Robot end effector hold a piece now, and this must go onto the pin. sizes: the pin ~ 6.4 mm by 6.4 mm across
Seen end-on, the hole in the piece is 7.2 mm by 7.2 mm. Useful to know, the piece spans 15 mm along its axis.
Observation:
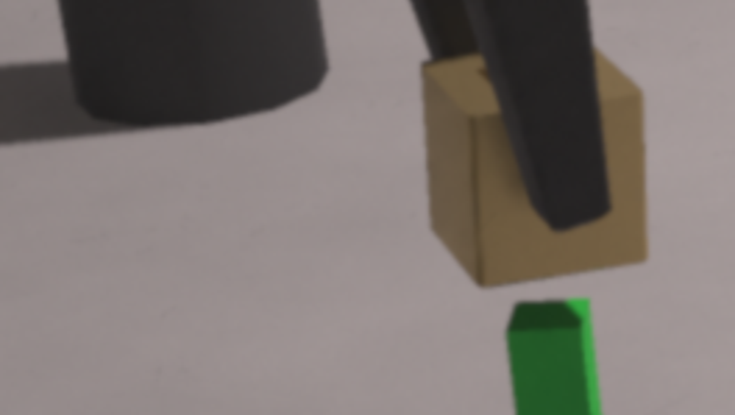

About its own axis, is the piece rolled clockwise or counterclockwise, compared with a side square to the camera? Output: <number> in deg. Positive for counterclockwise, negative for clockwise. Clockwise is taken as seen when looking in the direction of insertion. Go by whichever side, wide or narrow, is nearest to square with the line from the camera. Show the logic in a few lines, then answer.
Across its bottom, its midline runs from (452, 259) to (622, 232)
Square to the camera, that would run from (449, 250) to (626, 242)
So it's rolled about 17° counterclockwise
Answer: 17

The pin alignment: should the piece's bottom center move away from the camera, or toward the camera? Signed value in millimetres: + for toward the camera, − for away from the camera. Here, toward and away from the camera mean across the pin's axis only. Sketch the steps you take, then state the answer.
Bottom at (538, 246), pin at (547, 314)
Gap along the axis ≈ 6.7 mm
Pushed straight on, it lands at (547, 317)
Its miss has a component of 2.6 px toward the camera
Scale that way ≈ 4.59 px/mm
Offset = 2.6 / 4.59 = 0.6 mm
Answer: -0.6

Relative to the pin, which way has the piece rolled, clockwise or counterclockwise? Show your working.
Across its bottom, its midline runs from (452, 259) to (622, 232)
Matched to the pin, that would run from (450, 245) to (626, 246)
So it's rolled about 24° counterclockwise
Answer: Counterclockwise

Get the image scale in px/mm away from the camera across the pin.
4.6

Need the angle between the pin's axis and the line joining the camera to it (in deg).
67 degrees

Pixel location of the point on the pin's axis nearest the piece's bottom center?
(539, 243)
